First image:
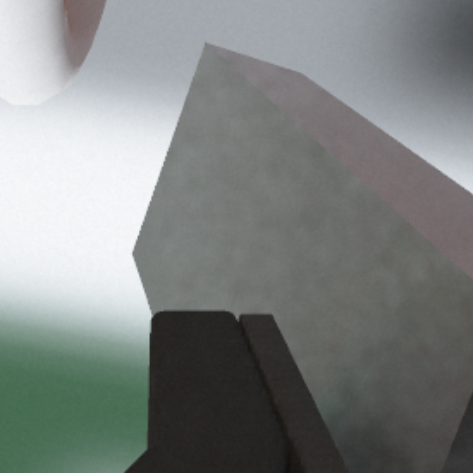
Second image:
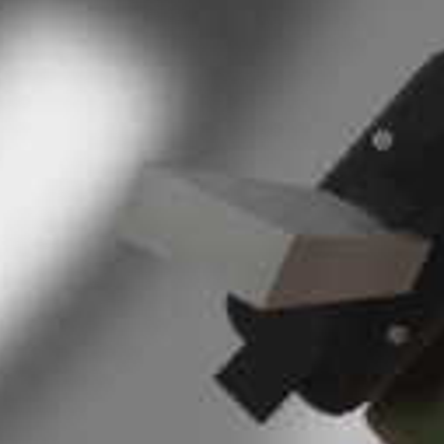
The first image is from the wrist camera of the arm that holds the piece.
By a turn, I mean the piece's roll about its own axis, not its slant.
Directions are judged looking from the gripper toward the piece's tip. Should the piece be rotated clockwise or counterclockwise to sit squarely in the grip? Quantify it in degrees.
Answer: Counterclockwise, 18°
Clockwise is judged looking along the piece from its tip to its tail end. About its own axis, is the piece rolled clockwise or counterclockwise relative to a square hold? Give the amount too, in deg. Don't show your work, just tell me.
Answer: Counterclockwise, 18°
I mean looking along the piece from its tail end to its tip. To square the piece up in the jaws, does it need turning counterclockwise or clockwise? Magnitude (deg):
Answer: Counterclockwise, 18°
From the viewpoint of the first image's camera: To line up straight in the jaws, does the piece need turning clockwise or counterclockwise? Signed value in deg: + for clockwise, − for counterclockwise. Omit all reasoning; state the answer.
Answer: -18
